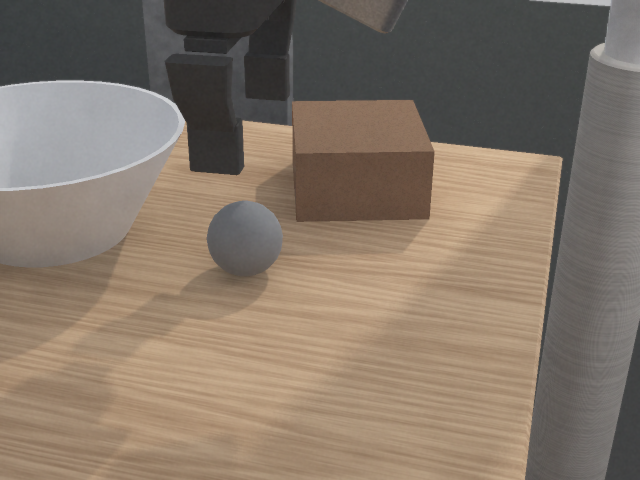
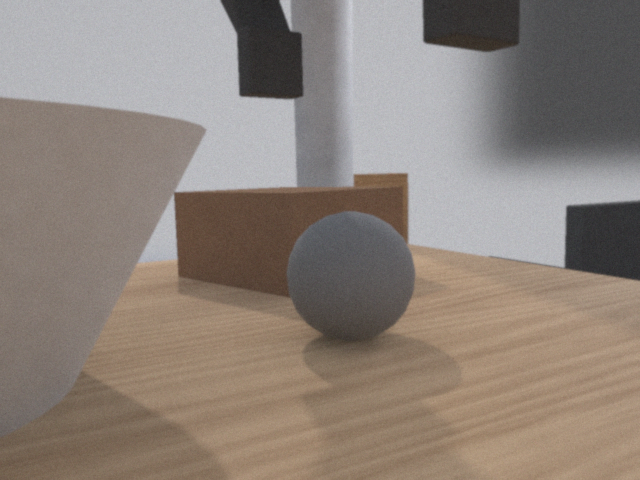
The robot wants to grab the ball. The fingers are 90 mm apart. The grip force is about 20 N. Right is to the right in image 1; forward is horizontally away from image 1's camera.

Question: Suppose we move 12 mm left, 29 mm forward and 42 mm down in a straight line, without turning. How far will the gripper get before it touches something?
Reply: All the way
